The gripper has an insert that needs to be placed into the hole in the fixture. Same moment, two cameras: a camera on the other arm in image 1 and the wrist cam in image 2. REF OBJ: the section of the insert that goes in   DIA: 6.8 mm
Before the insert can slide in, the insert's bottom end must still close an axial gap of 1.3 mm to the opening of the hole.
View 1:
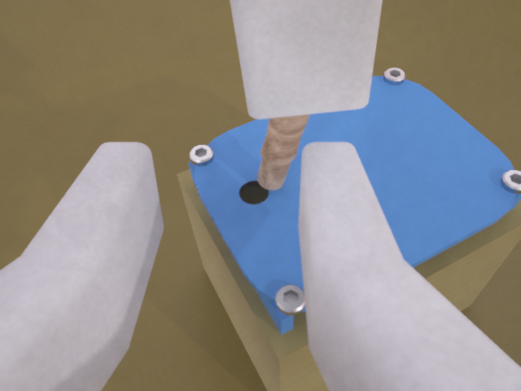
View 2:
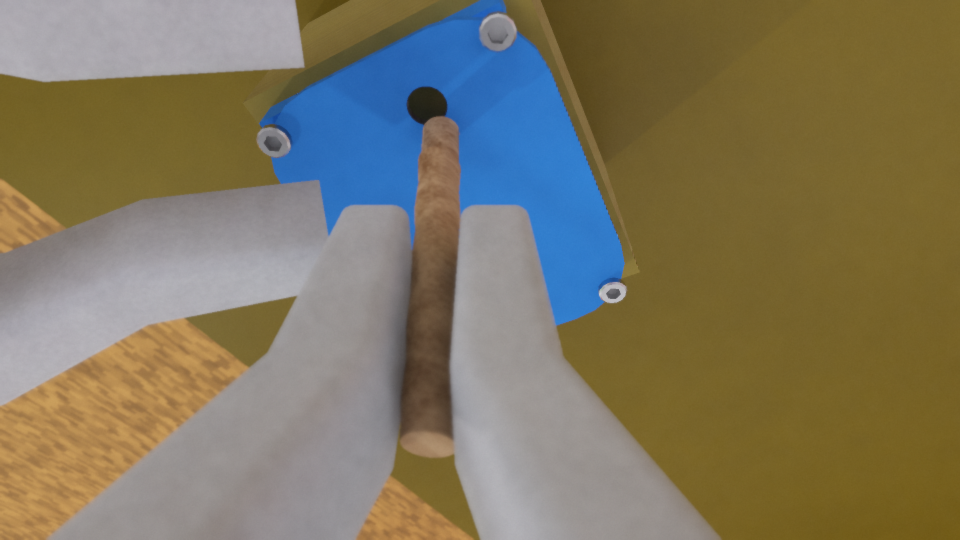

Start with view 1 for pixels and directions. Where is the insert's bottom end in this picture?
(270, 180)

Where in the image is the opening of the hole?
(254, 192)

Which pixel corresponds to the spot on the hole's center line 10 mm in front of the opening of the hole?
(251, 165)

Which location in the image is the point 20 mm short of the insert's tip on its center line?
(288, 120)

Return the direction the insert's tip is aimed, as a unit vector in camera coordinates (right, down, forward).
[-0.18, 0.63, 0.76]

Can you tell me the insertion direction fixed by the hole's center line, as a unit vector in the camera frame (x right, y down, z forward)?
[0.04, 0.61, 0.79]

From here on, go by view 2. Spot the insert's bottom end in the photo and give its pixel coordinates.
(441, 130)

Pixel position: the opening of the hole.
(427, 106)

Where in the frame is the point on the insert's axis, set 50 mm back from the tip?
(432, 366)

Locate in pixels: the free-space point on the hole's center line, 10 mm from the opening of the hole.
(422, 129)

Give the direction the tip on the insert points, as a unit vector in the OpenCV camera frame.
[-0.02, -0.78, 0.63]

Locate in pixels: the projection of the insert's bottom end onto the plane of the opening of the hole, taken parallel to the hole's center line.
(441, 127)

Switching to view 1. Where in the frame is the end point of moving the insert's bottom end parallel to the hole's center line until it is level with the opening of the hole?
(270, 183)

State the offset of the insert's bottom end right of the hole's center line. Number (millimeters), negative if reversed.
4.2

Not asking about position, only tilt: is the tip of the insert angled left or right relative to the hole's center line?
left

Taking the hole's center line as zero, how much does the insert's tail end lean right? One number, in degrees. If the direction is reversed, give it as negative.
13

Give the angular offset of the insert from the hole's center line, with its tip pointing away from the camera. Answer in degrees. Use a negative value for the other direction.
-1

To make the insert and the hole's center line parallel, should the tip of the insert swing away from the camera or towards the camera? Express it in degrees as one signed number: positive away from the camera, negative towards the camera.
1

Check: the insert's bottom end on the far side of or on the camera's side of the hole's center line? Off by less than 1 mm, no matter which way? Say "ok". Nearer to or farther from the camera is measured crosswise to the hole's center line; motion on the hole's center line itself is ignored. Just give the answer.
far side

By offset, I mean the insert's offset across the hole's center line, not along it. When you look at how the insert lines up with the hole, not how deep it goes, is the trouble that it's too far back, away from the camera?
Yes
